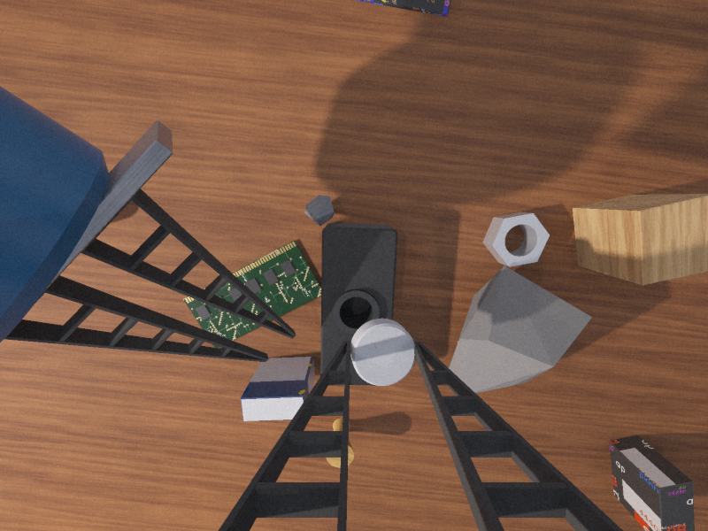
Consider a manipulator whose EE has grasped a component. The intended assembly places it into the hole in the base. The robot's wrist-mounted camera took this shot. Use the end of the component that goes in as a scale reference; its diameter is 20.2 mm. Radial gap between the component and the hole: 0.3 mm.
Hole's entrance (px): (356, 313)
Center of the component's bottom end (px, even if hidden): (373, 335)
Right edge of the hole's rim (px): (372, 311)
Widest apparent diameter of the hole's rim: 33 px
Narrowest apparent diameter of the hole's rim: 32 px
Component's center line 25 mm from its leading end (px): (384, 354)
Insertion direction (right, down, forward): [0.00, -0.20, 0.98]
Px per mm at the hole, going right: 1.6
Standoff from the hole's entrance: 36.3 mm
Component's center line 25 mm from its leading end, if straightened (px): (376, 358)
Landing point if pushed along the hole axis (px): (370, 311)
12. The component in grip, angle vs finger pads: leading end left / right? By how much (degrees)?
Left, 7 degrees
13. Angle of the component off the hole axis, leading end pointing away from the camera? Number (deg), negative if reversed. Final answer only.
4
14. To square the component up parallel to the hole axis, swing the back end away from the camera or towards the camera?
Away
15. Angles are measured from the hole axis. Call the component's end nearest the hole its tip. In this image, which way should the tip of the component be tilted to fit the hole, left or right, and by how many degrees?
Right, 8 degrees
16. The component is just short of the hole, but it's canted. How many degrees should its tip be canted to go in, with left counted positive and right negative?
-8°
